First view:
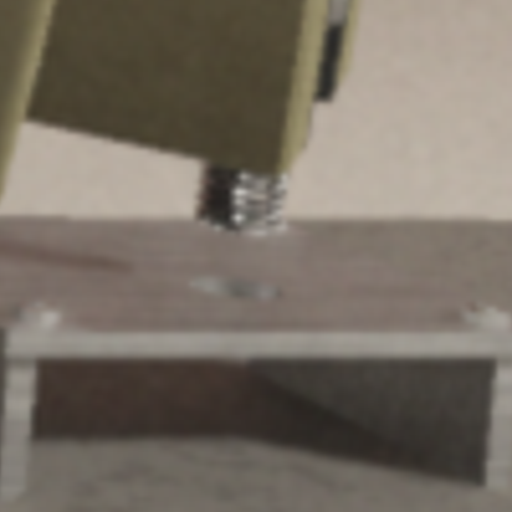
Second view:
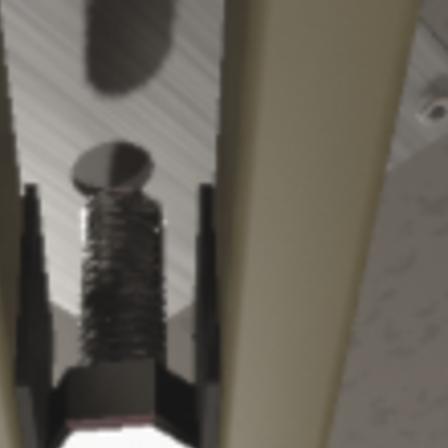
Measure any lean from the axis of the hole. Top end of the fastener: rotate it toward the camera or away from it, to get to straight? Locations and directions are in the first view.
Away
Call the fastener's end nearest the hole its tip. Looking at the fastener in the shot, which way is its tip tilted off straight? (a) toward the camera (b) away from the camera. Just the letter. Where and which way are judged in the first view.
b
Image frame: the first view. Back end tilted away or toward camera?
toward
